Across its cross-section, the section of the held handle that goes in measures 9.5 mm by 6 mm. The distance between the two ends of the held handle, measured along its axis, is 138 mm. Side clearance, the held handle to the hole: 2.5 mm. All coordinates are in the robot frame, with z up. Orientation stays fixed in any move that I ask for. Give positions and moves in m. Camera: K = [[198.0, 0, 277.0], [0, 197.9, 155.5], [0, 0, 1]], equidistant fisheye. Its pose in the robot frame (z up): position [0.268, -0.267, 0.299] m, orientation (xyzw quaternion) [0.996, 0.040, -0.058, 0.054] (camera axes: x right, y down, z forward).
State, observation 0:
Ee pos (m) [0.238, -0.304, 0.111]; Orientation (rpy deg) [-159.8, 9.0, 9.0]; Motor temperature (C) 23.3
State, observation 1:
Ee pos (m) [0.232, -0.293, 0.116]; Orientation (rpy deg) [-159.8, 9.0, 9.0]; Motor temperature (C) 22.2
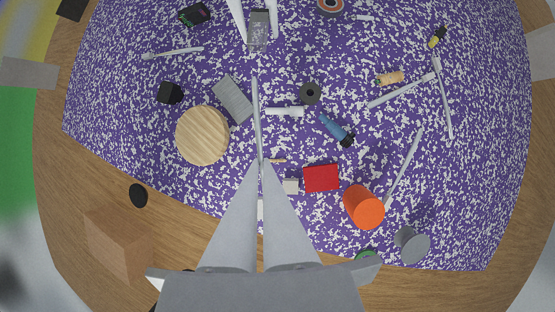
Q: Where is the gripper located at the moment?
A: [0.232, -0.293, 0.116]
